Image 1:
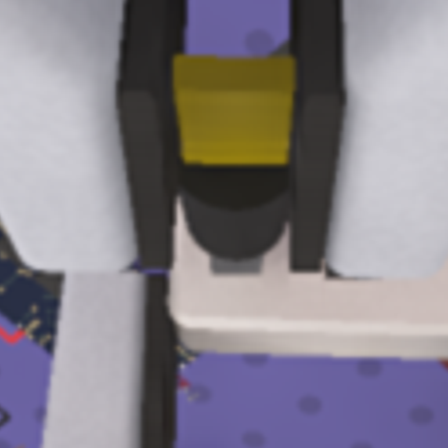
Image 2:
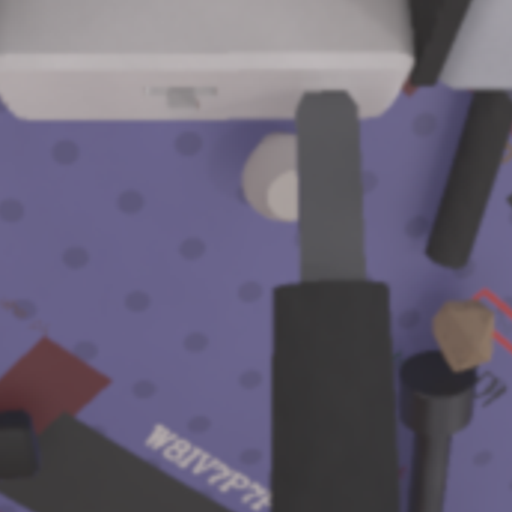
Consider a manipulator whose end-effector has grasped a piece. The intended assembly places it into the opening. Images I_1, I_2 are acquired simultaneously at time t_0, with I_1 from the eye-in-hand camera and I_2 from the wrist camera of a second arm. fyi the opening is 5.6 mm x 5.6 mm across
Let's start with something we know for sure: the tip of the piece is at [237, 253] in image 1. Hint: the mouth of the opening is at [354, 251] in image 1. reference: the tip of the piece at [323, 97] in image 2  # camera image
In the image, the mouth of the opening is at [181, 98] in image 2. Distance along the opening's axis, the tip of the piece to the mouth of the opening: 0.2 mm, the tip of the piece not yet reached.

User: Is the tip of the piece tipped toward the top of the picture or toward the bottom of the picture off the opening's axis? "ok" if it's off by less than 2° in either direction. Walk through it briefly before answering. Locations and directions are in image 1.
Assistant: Tip at [237, 253]
30 mm back along its center line: [235, 163]
If it were straight, that would be at [235, 163]
The difference has a component of 0.0 px toward the top of the picture
At about 12.91 px/mm, that's 0.0 / 12.91 = 0.0 mm
Its rear end leans asin(0.0 / 30) = 0° that way
=> ok

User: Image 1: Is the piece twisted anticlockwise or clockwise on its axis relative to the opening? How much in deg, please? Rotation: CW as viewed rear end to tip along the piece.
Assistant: Anticlockwise, 1°

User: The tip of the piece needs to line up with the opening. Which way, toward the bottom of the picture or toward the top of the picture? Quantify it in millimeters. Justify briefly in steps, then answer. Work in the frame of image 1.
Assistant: Tip at [237, 253], opening at [354, 251]
Gap along the axis ≈ 0.2 mm
Pushed straight in, it lands at [237, 254]
Its miss has a component of 2.7 px toward the bottom of the picture
Scale that way ≈ 10.02 px/mm
Offset = 2.7 / 10.02 = 0.3 mm
=> Up, 0.3 mm

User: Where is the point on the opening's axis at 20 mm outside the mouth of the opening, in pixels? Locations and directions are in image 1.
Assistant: [375, 196]

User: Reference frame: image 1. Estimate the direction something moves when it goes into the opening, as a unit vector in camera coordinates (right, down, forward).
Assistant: [0.00, 0.24, 0.97]

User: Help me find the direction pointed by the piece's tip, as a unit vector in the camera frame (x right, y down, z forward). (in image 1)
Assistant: [0.00, 0.24, 0.97]

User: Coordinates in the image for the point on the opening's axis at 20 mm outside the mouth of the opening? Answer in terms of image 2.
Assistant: [181, 348]

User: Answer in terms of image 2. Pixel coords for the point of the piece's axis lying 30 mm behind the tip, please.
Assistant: [334, 479]

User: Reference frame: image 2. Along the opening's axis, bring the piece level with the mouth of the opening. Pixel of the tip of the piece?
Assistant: [323, 95]

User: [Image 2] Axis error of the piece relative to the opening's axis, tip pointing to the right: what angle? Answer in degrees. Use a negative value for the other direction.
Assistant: 0
